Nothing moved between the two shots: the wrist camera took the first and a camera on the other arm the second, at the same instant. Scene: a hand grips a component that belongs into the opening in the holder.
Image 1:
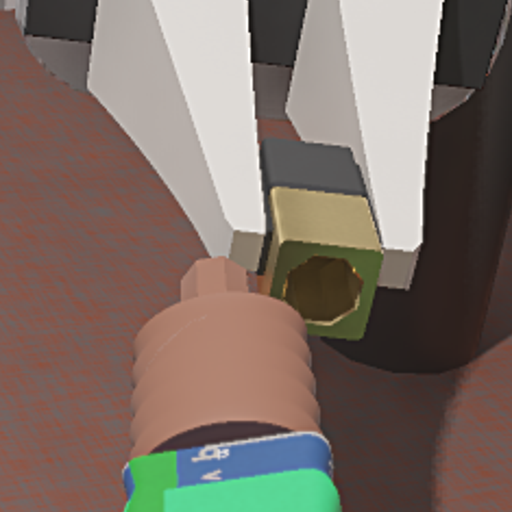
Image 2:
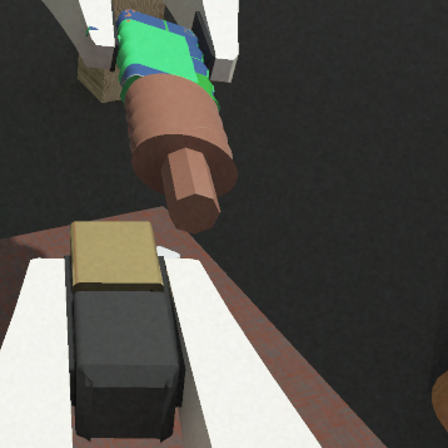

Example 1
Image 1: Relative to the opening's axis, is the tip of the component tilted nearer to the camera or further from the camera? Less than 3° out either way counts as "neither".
neither

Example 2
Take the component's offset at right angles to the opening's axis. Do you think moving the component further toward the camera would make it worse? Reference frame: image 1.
Yes

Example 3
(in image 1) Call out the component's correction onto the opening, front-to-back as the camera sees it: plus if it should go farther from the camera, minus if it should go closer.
+7.5 mm

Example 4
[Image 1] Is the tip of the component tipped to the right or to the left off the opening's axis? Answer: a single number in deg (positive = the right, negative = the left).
+1

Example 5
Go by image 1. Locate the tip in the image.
[215, 285]

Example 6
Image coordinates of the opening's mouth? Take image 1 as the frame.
[322, 290]

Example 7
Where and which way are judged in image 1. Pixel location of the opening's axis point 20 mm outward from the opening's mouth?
[339, 370]

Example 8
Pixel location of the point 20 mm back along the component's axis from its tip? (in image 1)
[220, 366]

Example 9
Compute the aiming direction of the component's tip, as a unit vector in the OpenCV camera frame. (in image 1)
[0.08, -0.52, 0.85]

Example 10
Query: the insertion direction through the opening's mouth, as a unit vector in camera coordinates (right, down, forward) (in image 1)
[0.06, -0.53, 0.84]

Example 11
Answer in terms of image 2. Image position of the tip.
[194, 214]

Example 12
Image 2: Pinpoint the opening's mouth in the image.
[109, 254]

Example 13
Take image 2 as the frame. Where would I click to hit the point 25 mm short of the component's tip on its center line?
[178, 141]

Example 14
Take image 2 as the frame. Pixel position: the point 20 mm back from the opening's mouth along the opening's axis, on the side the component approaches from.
[103, 190]

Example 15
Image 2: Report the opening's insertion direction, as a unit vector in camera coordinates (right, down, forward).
[-0.05, 0.51, -0.86]

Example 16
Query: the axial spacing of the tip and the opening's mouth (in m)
0.0078 m

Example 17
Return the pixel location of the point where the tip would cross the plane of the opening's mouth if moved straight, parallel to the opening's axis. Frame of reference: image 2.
[201, 240]

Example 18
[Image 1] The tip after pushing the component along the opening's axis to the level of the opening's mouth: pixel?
[212, 256]

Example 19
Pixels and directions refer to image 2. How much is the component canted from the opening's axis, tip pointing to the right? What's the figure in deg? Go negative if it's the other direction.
-1
